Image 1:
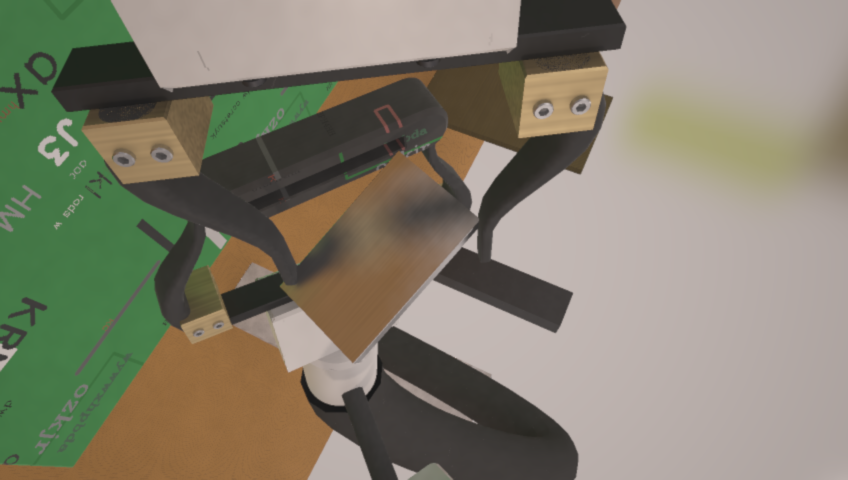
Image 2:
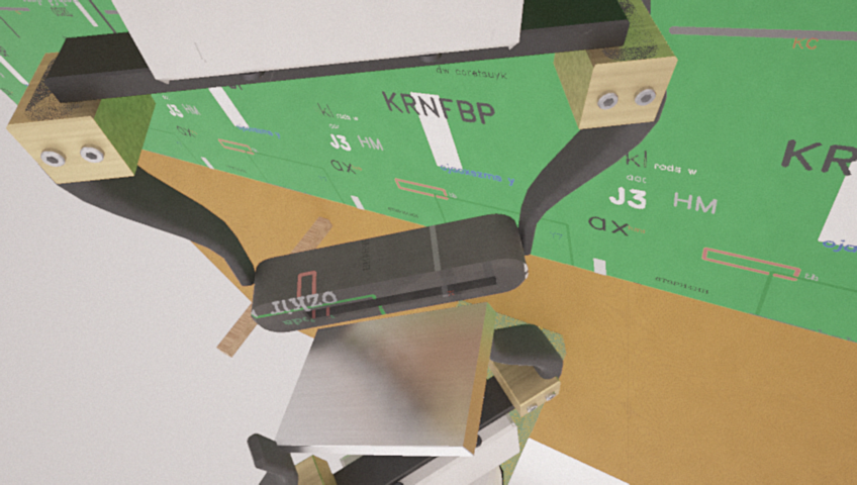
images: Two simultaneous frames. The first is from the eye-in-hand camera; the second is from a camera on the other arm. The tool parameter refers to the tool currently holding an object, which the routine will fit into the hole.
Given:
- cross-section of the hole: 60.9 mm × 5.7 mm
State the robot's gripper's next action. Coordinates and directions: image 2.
Swing the object's tail end 18 degrees right and 3 degrees to the far side, pivoting on its leading end. Roll it 22 degrees clockwise, as seen from its tail end. Shift the object 1 mm right and 9 mm to the far side. Then push it straight in.
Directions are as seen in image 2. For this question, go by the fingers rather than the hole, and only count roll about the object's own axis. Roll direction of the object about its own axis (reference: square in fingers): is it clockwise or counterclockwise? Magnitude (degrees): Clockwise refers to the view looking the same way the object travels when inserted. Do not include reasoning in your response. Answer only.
Counterclockwise, 17 degrees
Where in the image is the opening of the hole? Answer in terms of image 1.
(324, 177)
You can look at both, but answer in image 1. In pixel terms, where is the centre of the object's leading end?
(341, 220)
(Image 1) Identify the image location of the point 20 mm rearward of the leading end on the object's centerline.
(382, 258)
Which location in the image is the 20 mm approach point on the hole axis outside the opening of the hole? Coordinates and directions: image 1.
(348, 220)
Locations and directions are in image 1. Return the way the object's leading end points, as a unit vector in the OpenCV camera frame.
[-0.71, -0.63, 0.30]
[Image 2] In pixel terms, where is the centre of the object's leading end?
(398, 320)
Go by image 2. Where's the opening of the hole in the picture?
(400, 299)
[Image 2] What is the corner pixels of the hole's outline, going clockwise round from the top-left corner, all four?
(304, 312), (495, 276), (497, 286), (311, 320)
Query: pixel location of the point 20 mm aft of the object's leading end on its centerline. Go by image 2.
(380, 385)
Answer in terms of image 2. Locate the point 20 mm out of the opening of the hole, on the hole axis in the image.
(405, 359)
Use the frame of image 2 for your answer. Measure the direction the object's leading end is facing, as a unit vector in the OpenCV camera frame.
[0.21, -0.76, 0.61]
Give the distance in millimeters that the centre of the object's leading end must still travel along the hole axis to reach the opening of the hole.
12 mm
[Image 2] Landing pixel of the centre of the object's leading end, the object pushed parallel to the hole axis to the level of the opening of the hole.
(395, 284)
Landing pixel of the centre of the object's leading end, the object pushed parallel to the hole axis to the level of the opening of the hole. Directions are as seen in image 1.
(327, 194)
